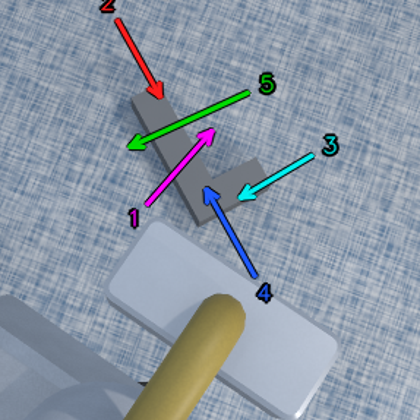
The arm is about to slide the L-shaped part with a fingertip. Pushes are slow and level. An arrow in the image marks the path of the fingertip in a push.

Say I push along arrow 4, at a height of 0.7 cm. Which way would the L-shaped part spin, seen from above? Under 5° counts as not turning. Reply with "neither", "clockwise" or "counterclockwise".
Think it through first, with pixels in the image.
The push goes from (254, 276) to (206, 189).
In the image, it goes mostly up.
The center of mass is at (194, 163).
The push's line passes through the center of mass.
Pushing up, through the center of mass, slides it with almost no turn.
Answer: neither
